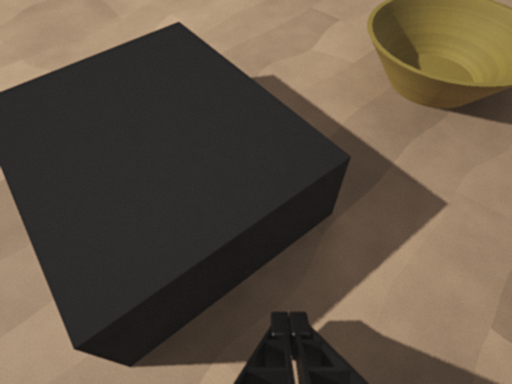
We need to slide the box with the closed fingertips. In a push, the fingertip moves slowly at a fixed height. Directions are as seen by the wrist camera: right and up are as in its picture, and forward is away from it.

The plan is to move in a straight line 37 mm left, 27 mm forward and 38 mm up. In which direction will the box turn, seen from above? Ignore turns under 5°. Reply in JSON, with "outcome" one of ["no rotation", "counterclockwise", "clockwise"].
{"outcome": "no rotation"}
